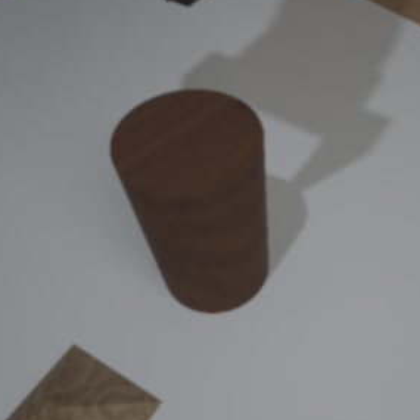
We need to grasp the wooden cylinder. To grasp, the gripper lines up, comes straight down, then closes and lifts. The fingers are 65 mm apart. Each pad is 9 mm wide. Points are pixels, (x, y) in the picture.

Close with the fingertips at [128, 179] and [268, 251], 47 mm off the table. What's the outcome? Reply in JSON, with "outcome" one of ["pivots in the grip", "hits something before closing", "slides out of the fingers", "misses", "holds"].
{"outcome": "holds"}
